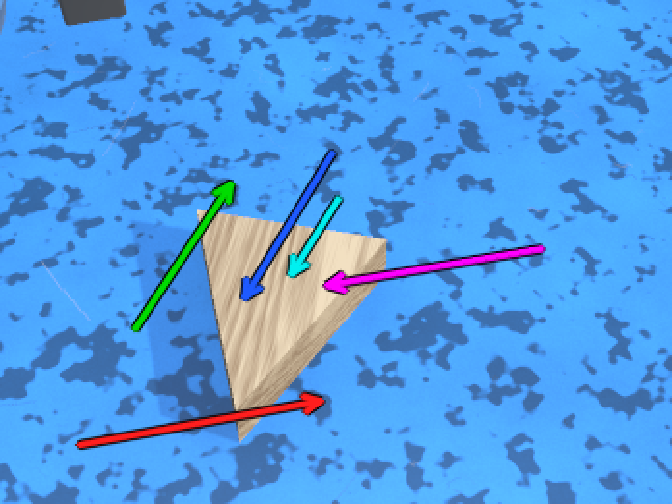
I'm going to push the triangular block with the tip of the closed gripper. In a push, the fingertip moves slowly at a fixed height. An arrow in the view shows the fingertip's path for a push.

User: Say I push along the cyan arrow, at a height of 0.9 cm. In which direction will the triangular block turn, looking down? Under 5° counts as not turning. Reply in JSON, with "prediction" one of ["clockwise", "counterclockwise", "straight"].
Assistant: {"prediction": "straight"}
